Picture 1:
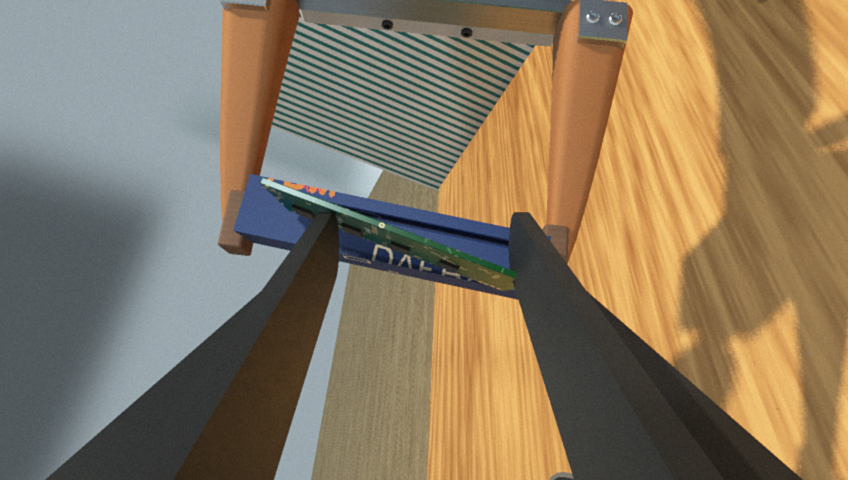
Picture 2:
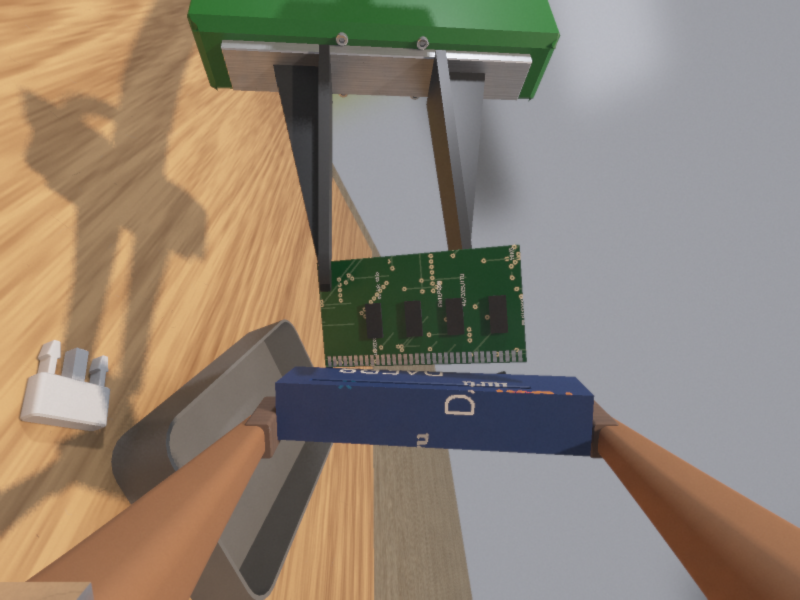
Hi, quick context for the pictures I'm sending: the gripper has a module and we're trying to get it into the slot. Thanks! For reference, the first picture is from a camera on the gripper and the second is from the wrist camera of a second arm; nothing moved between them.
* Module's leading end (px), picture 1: (397, 248)
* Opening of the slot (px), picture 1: (405, 222)
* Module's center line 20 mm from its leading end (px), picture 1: (398, 240)
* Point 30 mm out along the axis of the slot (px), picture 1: (400, 195)
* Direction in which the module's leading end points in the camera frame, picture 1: [-0.06, 0.12, 0.99]
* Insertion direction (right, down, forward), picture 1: [0.01, 0.21, 0.98]
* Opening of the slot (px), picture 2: (417, 383)
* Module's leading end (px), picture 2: (420, 364)
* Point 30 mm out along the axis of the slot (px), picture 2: (419, 290)
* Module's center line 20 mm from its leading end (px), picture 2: (416, 306)
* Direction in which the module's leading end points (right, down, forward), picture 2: [0.07, 1.00, 0.05]
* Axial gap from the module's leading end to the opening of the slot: 3.5 mm
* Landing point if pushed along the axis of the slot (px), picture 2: (420, 374)
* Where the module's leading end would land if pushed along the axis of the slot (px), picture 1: (398, 251)
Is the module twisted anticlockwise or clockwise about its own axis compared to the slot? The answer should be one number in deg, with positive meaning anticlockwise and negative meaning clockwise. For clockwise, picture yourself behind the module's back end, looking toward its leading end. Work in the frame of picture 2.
-8
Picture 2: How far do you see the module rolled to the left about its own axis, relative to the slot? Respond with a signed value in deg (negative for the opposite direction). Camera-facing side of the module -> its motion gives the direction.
8
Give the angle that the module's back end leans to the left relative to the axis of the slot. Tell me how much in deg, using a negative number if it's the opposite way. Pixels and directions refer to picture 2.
5
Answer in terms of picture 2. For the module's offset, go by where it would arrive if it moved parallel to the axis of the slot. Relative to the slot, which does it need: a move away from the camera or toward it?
toward
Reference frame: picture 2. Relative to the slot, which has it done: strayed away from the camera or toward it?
away
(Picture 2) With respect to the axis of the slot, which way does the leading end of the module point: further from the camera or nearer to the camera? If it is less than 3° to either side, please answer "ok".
Nearer
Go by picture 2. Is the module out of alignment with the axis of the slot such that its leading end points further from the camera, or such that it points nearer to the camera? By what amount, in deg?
4° nearer
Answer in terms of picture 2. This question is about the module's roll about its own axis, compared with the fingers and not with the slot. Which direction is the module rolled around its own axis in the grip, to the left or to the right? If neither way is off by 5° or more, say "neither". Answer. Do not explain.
Left
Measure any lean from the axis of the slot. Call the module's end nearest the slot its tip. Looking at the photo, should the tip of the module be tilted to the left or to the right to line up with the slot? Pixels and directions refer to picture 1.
To the right.
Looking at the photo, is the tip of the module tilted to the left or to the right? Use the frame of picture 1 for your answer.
To the left.
